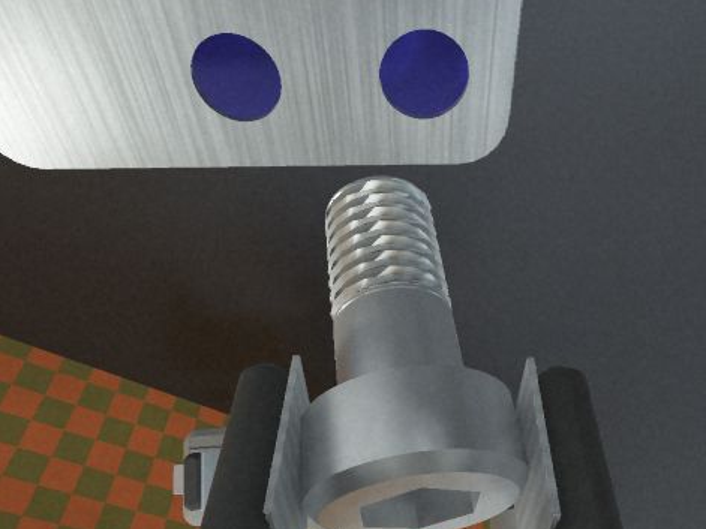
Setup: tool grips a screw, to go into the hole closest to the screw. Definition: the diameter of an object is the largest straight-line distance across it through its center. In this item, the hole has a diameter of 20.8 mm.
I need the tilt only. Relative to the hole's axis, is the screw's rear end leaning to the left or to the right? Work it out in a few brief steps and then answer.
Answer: Leading end at (377, 214)
50 mm back along its center line: (414, 472)
If it were straight, that would be at (358, 449)
The difference has a component of 56.1 px to the right
At about 7.52 px/mm, that's 56.1 / 7.52 = 7.5 mm
Its rear end leans asin(7.5 / 50) = 9° that way, so its leading end points to the left
Answer: Right
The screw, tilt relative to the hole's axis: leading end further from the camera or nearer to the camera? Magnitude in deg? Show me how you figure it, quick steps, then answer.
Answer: If it were straight, the screw would be seen about 36° from end-on
It's seen about 45° from end-on
Its rear end leans 45 - 36 = 9° further from the camera, so its leading end points nearer to the camera
Answer: Nearer, 9°
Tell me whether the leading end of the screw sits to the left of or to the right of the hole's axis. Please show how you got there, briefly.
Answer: Leading end at (377, 214), hole at (424, 76)
Gap along the axis ≈ 45.9 mm
Pushed straight in, it lands at (386, 98)
Its miss has a component of 36.7 px to the left
Scale that way ≈ 4.26 px/mm
Offset = 36.7 / 4.26 = 8.6 mm
Answer: Left
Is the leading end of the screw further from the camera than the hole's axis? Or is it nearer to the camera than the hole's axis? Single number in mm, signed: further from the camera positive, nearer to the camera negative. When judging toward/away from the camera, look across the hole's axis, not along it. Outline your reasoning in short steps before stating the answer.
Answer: Leading end at (377, 214), hole at (424, 76)
Gap along the axis ≈ 45.9 mm
Pushed straight in, it lands at (386, 98)
Its miss has a component of 23.8 px further from the camera
Scale that way ≈ 4.2 px/mm
Offset = 23.8 / 4.2 = 5.7 mm
Answer: 5.7
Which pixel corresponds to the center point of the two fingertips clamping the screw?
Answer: (412, 403)
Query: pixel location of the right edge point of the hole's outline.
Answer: (468, 78)
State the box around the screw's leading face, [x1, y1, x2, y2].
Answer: [328, 176, 425, 247]
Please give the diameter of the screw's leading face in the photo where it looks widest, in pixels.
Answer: 98 px
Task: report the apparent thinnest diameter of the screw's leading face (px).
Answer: 70 px
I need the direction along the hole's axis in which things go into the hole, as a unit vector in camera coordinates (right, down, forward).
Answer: [0.01, -0.74, 0.68]
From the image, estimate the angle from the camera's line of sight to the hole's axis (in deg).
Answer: 24°
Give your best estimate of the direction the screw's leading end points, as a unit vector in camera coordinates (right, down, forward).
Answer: [-0.13, -0.83, 0.55]
